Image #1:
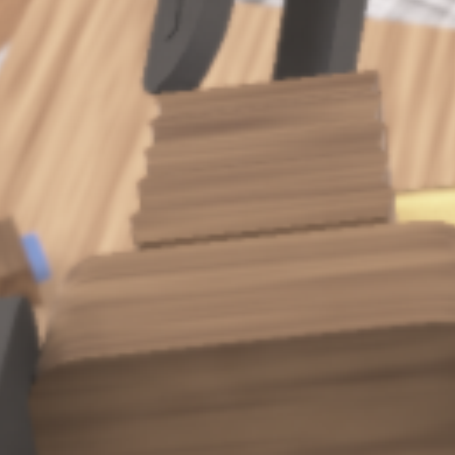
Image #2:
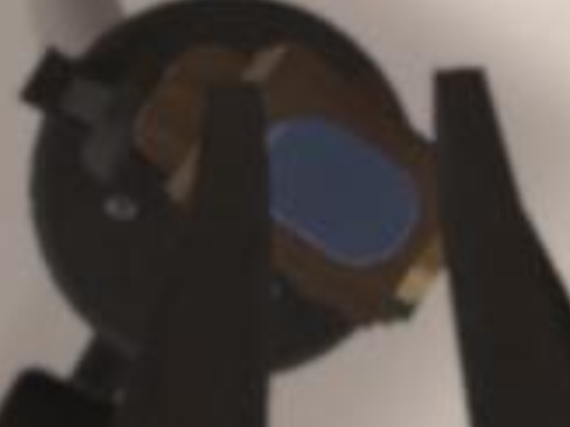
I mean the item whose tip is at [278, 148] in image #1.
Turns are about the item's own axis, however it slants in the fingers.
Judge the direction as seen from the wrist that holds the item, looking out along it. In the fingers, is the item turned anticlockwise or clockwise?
Anticlockwise
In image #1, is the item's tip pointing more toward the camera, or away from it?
Away
